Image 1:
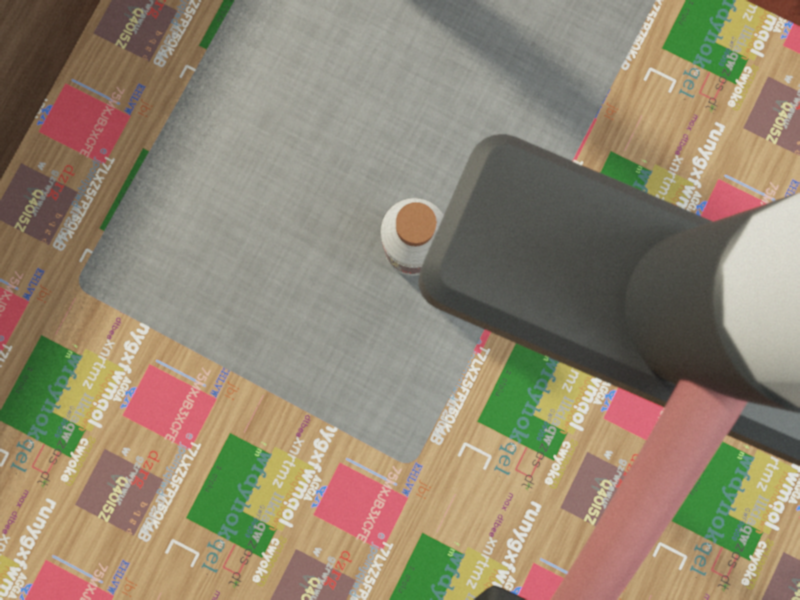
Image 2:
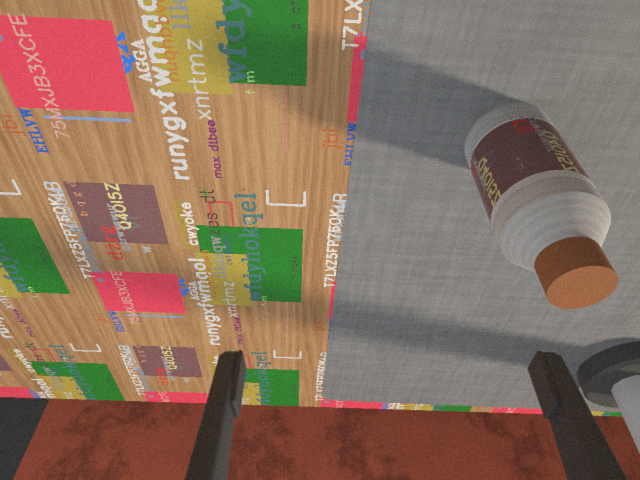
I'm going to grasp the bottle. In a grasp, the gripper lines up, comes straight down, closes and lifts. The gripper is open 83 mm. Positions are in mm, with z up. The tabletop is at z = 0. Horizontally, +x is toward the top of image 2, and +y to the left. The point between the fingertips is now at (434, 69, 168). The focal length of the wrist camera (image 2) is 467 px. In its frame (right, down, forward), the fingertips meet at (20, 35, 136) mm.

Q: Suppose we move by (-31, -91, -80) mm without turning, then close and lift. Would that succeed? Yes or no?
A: Yes
